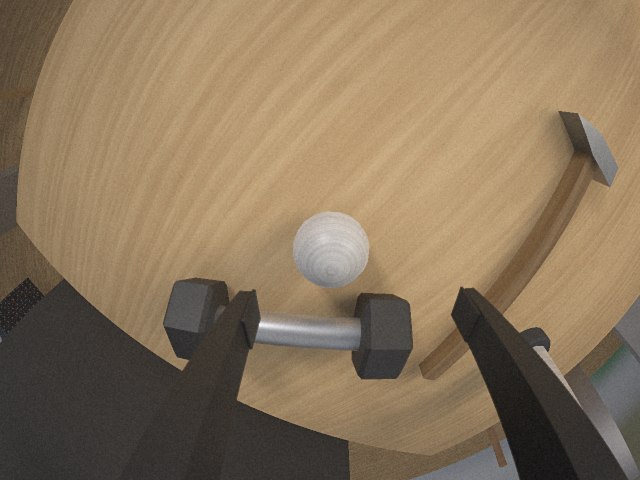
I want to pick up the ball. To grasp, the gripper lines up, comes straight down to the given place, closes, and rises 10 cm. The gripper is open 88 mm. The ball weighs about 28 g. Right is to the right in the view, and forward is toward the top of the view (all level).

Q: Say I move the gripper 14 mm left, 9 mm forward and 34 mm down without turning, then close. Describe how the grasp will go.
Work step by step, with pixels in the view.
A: Open fingertips: [245, 247] and [411, 248]
Their height above the table: 40 mm
Way in: clear.
The fingers overlap it by 5 mm from their tips.
They meet a corner or a slope.
That's too steep for friction to hold.
Answer: It slips out of the fingers as they lift.
